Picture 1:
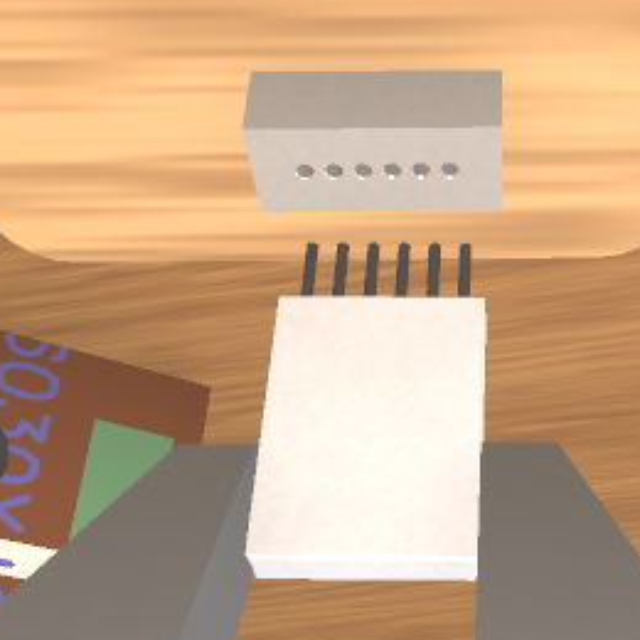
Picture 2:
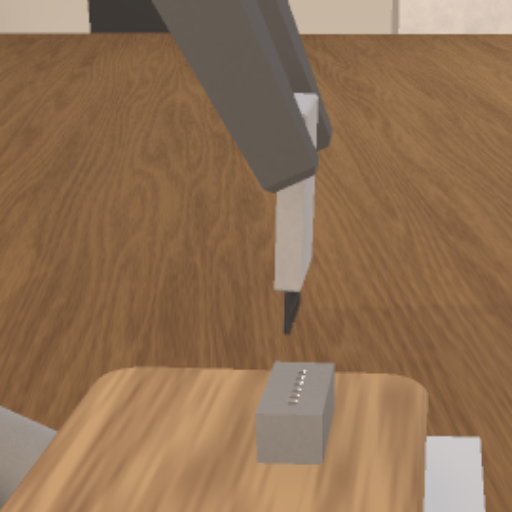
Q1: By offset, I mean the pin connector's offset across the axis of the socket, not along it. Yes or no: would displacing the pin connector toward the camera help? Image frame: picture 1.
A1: No
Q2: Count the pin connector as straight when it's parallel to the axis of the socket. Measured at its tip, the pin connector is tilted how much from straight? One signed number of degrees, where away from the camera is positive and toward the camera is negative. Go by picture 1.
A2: -3°
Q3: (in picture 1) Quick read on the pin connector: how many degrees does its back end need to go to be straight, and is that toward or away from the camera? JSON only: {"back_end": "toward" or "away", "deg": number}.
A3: {"back_end": "toward", "deg": 3}
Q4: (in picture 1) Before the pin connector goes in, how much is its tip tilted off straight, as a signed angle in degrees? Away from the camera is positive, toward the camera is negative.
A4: -3°
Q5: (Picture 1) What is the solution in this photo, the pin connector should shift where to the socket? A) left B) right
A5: A
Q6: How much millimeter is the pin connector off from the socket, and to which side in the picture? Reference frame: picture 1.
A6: 1.4 mm to the right
